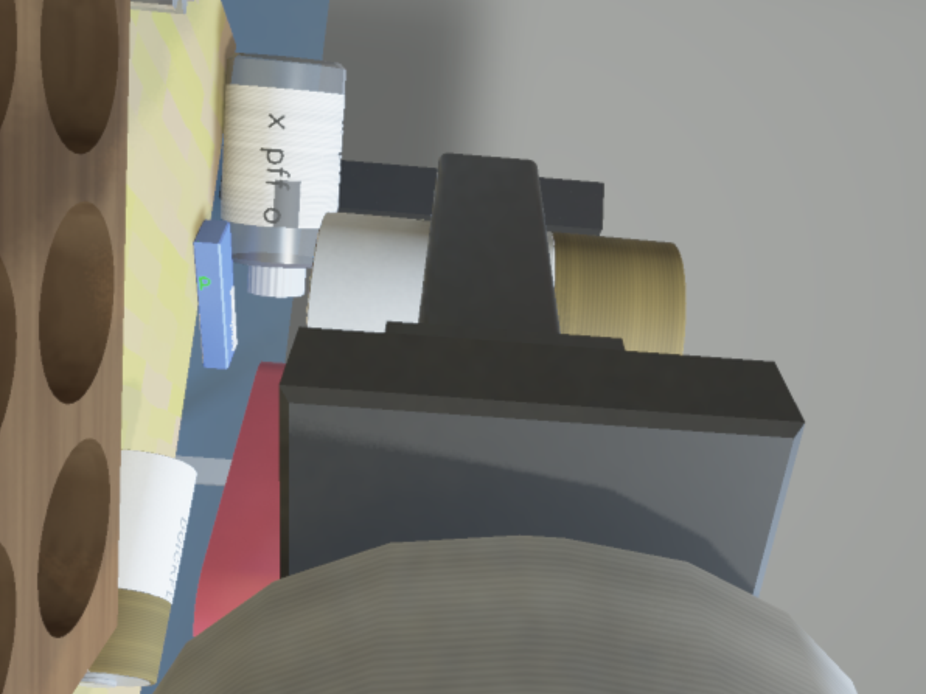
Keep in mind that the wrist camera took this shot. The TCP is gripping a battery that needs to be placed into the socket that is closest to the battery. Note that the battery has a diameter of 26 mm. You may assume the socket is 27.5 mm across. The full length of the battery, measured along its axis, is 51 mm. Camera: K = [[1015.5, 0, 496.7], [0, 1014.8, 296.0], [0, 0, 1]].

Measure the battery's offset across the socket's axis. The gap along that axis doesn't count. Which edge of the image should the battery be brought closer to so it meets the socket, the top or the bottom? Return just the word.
bottom
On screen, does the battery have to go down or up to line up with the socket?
Down
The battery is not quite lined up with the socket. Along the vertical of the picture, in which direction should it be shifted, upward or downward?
Downward
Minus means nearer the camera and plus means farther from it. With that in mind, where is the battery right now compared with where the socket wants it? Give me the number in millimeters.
+5.3 mm
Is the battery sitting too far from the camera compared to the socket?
Yes
